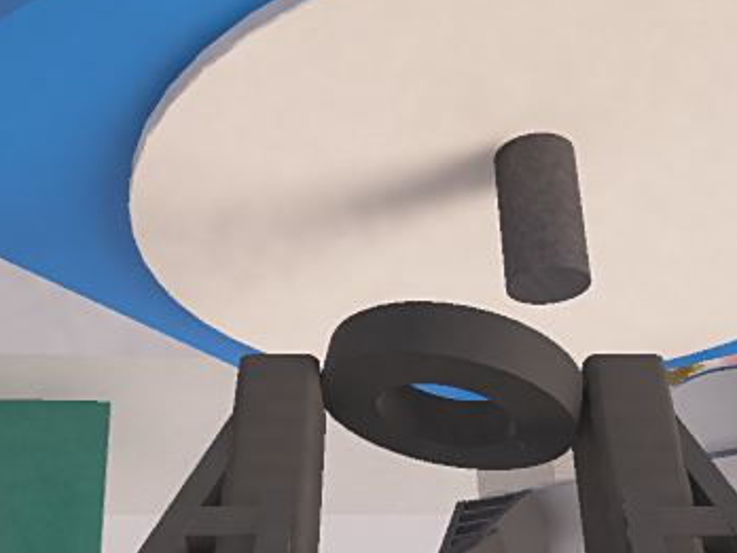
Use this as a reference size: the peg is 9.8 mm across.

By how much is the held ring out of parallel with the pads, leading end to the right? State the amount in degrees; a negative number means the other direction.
11

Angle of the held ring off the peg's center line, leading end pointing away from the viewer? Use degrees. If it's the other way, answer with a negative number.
7

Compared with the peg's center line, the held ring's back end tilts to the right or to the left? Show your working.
Leading end at (454, 369)
10 mm back along its center line: (437, 457)
If it were straight, that would be at (461, 462)
The difference has a component of 22.8 px to the left
At about 10.03 px/mm, that's 22.8 / 10.03 = 2.3 mm
Its back end leans asin(2.3 / 10) = 13° that way, so its leading end points to the right
Answer: Left

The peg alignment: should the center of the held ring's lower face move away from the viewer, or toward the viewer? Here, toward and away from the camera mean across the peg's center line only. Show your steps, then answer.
Leading end at (454, 369), peg at (548, 286)
Gap along the axis ≈ 12.2 mm
Pushed straight on, it lands at (447, 264)
Its miss has a component of 31.9 px toward the viewer
Scale that way ≈ 4.08 px/mm
Offset = 31.9 / 4.08 = 7.8 mm
Answer: Away
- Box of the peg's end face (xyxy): [505, 266, 591, 304]
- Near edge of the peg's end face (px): (548, 266)
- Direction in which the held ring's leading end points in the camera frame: [0.20, -0.88, 0.43]
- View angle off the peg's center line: 64°
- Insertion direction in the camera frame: [-0.05, -0.93, 0.36]
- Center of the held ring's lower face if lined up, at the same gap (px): (559, 385)
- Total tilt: 15°
